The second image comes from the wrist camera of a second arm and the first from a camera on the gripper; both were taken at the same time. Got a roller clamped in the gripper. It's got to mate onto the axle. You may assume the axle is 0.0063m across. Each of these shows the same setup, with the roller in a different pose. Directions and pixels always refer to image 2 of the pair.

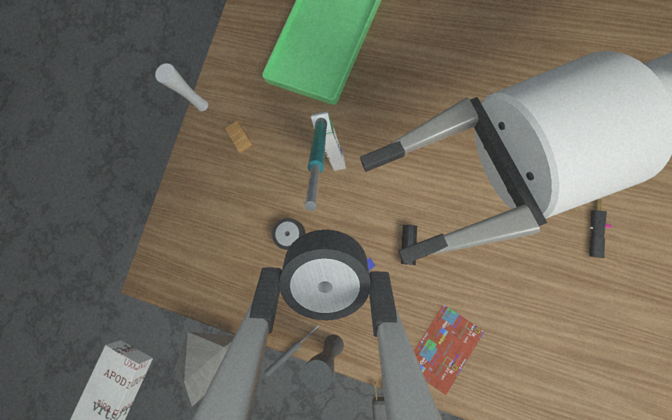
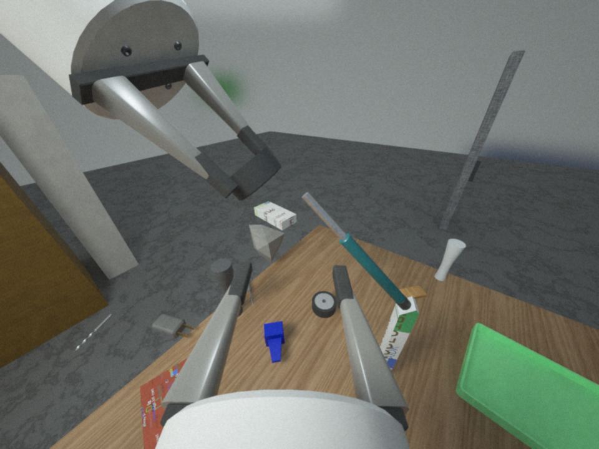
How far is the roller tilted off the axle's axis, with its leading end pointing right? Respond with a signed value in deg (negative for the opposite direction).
-4
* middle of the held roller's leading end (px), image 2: (260, 183)
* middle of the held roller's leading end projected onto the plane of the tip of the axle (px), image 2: (287, 210)

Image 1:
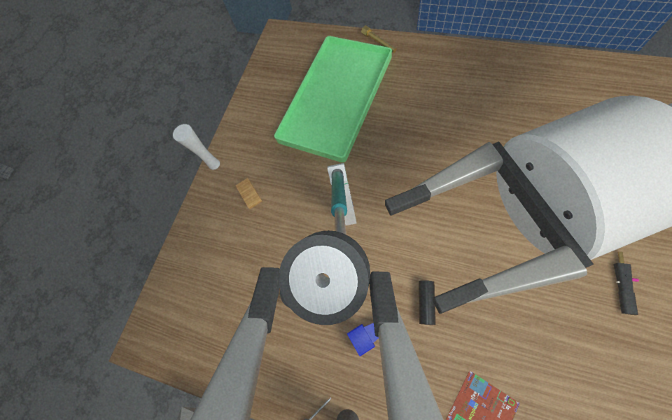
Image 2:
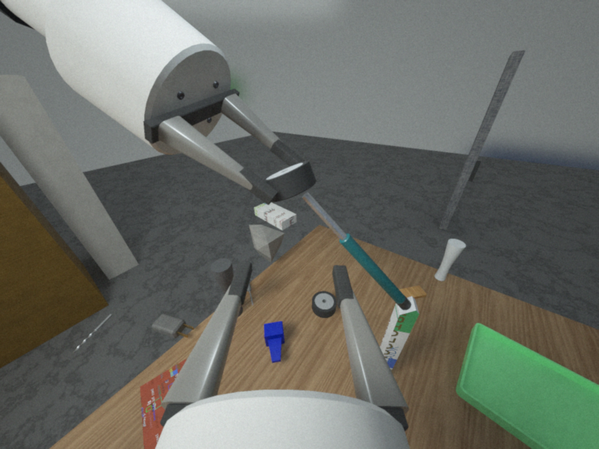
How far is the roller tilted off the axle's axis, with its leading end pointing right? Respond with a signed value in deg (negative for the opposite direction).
-19
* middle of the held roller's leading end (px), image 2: (293, 190)
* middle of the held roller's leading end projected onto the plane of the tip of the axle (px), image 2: (298, 197)
